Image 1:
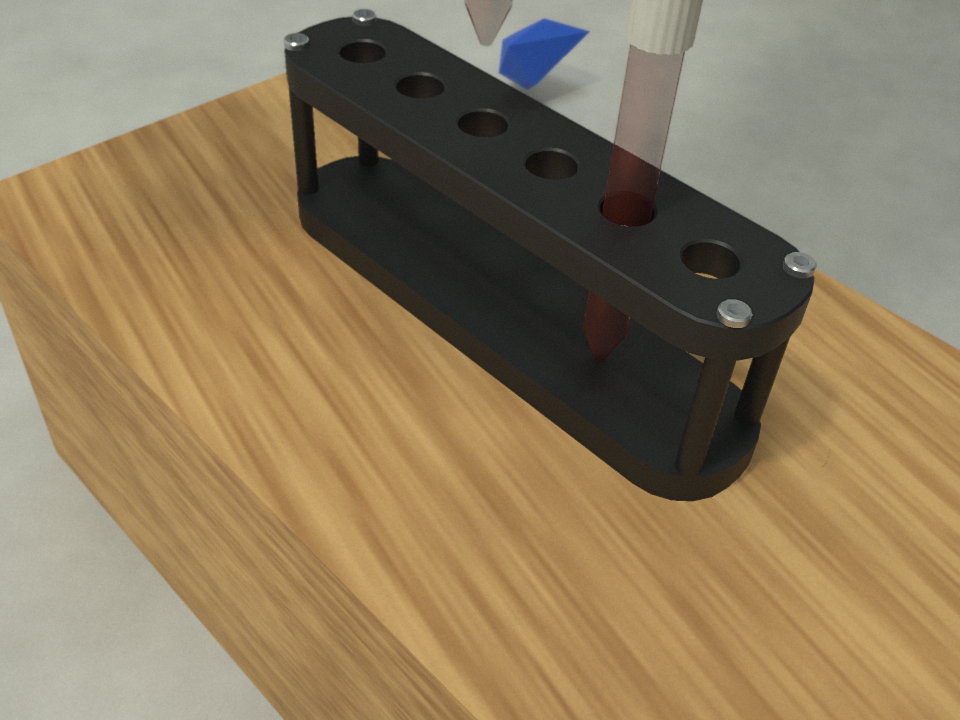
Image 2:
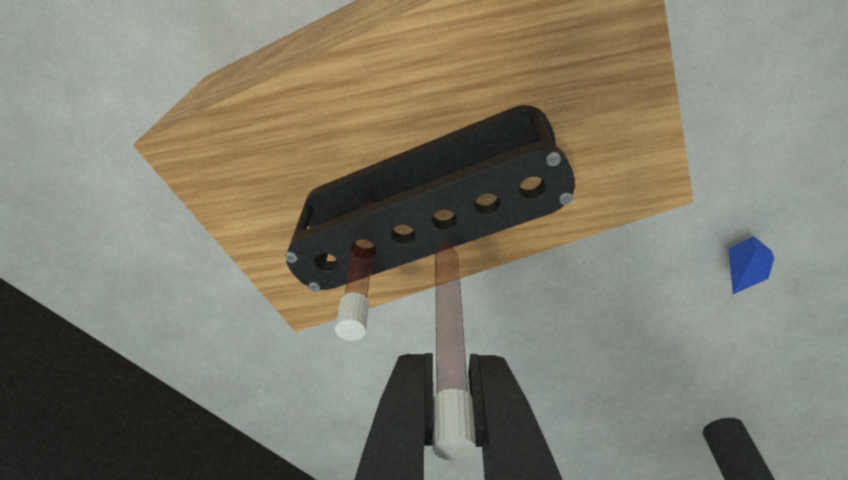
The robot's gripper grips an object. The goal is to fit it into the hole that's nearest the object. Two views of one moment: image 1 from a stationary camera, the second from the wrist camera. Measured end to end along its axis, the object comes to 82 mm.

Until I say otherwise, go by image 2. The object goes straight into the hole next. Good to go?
Yes. It's lined up and straight, so push it straight in.
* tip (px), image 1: (485, 43)
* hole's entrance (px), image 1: (483, 122)
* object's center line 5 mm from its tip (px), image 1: (487, 17)
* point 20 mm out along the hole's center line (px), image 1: (488, 25)
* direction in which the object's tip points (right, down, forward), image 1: [-0.05, 0.71, 0.70]
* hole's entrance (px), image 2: (444, 220)
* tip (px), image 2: (446, 244)
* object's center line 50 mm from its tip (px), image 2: (450, 346)
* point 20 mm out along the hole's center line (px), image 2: (445, 250)
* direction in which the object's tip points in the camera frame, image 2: [0.01, -0.60, 0.80]
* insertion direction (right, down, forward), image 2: [0.00, -0.60, 0.80]
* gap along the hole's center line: 16.3 mm
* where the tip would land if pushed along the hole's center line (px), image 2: (444, 219)
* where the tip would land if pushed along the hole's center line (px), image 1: (481, 121)
